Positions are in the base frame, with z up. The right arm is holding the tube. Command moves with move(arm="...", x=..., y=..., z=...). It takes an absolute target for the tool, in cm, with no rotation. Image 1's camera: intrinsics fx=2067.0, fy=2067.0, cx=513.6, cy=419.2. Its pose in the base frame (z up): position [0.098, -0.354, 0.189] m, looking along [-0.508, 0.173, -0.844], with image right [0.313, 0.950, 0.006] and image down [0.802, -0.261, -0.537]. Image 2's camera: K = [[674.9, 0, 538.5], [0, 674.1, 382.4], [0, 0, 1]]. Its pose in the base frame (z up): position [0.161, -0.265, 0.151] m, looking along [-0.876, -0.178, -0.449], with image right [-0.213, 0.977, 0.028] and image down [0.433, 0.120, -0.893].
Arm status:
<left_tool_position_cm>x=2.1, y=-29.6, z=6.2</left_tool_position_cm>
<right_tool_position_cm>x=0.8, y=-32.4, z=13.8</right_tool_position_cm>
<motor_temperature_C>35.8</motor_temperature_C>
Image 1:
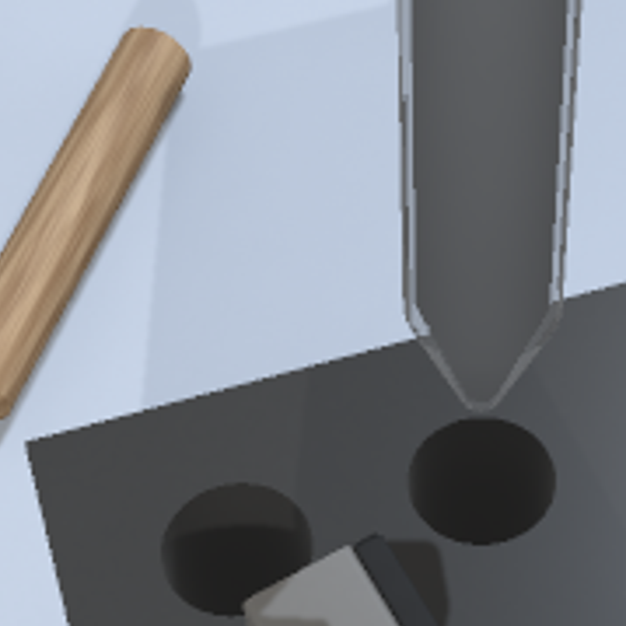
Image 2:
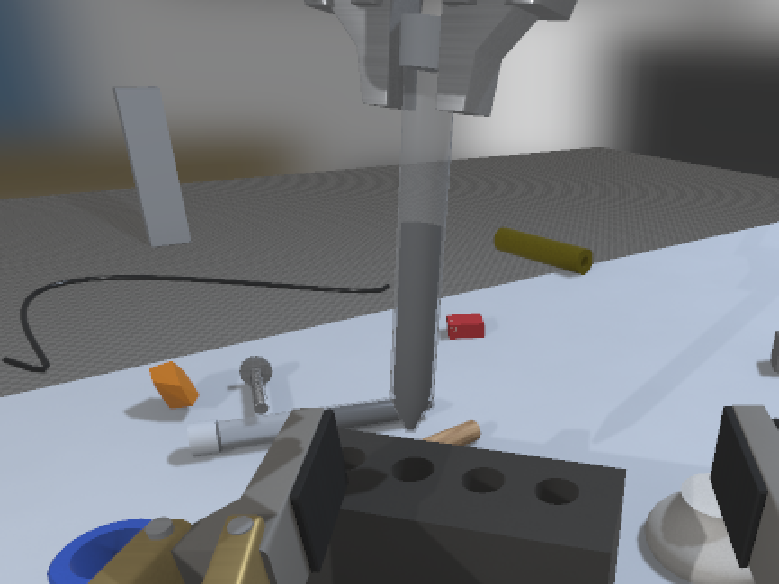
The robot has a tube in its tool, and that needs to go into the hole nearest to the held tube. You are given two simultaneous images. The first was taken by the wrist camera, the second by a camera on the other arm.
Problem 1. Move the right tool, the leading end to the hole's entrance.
move(arm="right", x=0.8, y=-32.4, z=12.6)
